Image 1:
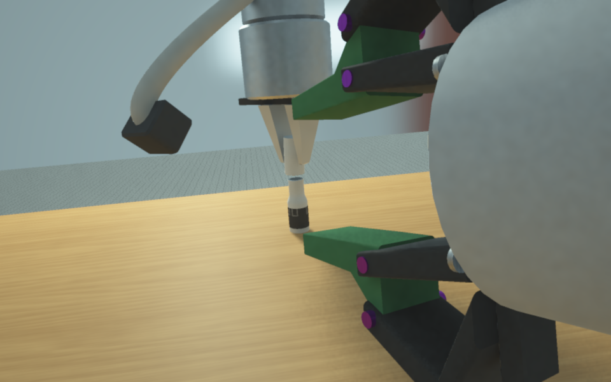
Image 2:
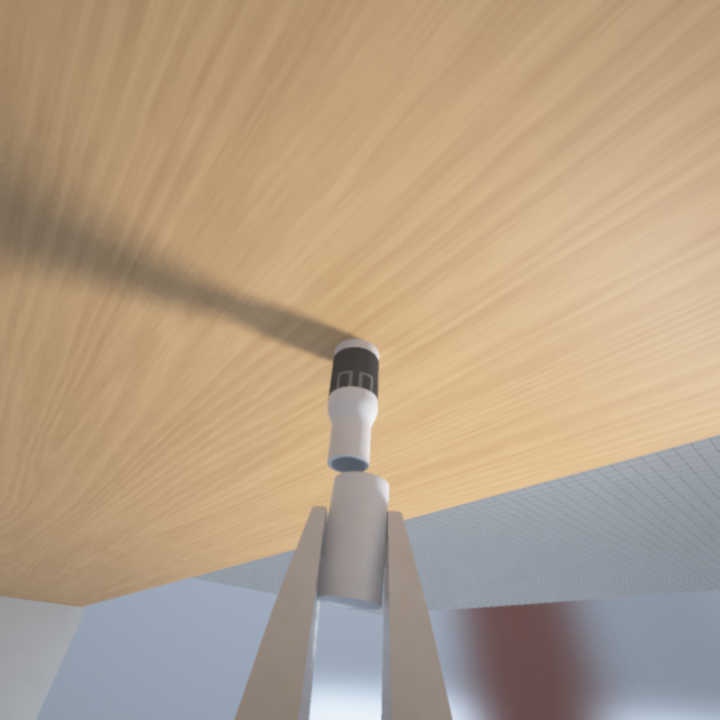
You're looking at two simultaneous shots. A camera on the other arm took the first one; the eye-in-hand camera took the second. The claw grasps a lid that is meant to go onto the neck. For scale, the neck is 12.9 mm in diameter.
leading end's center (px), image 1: (294,173)
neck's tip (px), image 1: (295,178)
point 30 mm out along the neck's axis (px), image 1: (292,143)
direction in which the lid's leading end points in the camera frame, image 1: [0.03, 0.96, 0.28]
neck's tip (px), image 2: (348,465)
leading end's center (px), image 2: (361,482)
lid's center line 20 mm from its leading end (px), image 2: (353,554)
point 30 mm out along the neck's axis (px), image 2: (339,577)
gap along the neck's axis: 0.0037 m
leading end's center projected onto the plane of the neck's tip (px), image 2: (361,471)
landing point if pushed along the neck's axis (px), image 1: (295,177)
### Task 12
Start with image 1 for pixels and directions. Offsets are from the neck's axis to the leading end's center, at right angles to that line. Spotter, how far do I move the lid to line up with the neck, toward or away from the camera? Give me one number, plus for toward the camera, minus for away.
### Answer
+5.9 mm
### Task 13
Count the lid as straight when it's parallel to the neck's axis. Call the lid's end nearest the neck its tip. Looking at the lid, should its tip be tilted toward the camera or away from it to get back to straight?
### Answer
toward
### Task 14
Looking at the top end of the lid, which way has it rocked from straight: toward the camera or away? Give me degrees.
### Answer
Toward the camera, 2°
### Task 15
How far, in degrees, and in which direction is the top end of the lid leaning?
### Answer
3° to the right
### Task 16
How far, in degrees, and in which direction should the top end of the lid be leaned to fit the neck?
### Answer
3° to the left
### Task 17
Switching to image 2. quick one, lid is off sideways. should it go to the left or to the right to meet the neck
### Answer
to the left
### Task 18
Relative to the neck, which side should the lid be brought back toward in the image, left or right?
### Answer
Left
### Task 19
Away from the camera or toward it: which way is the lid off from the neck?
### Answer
away
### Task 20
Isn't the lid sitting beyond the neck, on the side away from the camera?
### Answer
Yes
